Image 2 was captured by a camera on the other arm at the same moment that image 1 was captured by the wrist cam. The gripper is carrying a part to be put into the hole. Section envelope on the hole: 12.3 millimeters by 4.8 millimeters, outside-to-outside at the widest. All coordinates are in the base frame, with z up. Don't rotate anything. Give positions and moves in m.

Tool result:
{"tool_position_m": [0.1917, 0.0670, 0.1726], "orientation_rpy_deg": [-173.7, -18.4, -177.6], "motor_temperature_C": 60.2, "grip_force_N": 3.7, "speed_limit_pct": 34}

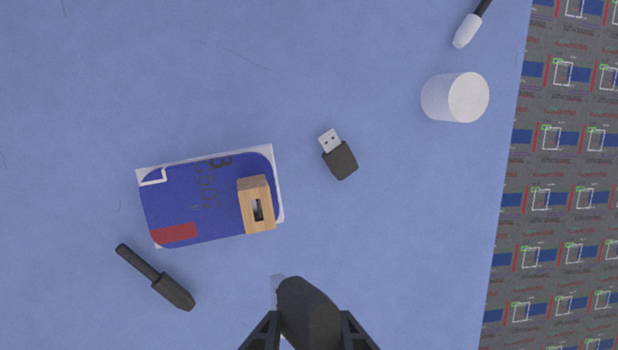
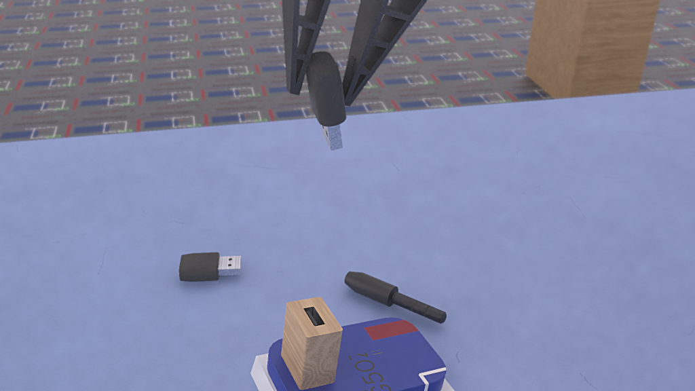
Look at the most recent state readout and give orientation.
[-173.7, -18.4, -177.6]
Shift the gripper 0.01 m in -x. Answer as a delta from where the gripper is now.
[-0.0100, 0.0000, 0.0000]
